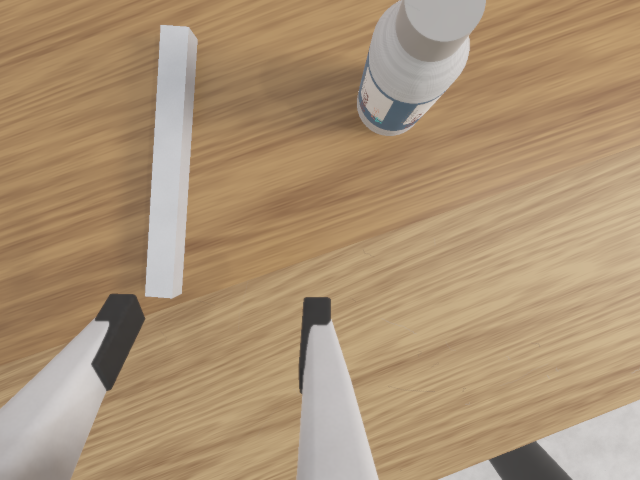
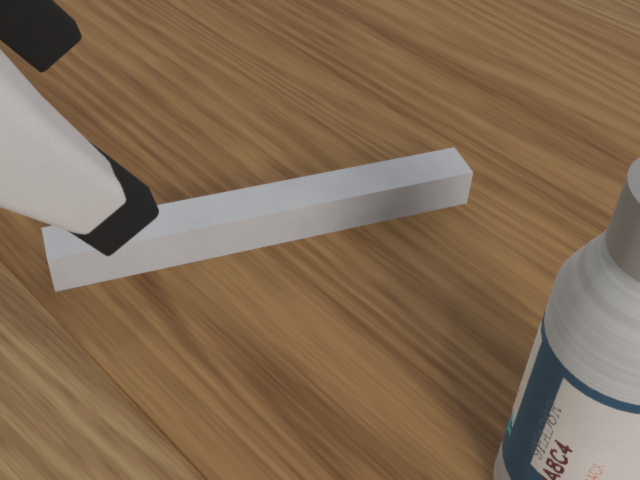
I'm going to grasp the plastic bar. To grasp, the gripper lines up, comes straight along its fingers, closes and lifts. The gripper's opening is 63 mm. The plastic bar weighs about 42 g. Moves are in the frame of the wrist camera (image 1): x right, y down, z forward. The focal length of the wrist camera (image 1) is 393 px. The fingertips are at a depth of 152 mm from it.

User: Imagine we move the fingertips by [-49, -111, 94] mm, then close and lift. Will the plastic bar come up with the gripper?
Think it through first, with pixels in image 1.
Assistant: Open fingertips: [131, 103] and [231, 104]
Their height above the table: 10 mm
Way in: clear.
The fingers overlap it by 12 mm from their tips.
Width at the pads: 17 mm
Once gripped, the pads press on it head-on.
Weight: about 42 g
Center of mass: [171, 165]
The pads can hold that.
Answer: Yes.

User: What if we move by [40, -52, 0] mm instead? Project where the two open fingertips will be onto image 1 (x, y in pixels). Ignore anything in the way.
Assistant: [244, 171] and [407, 173]

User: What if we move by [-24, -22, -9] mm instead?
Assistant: [65, 250] and [237, 253]

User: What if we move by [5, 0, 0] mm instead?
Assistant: [153, 306] and [315, 309]

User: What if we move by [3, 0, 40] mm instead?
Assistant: [184, 293] and [313, 295]
